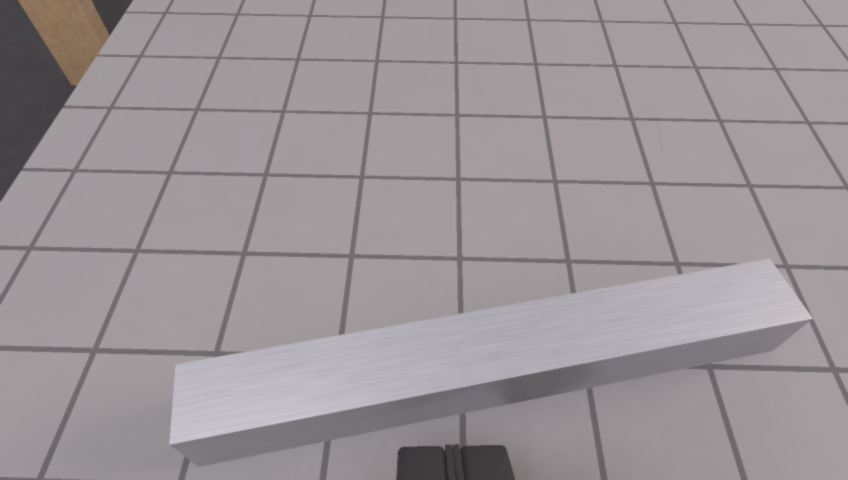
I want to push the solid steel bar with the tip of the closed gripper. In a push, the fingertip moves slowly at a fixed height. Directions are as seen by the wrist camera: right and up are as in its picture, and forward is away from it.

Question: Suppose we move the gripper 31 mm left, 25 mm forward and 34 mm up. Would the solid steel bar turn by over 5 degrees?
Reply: Yes

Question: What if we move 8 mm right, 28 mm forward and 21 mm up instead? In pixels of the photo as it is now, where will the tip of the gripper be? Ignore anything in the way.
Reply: (470, 378)

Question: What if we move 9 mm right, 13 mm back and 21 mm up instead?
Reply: (485, 418)
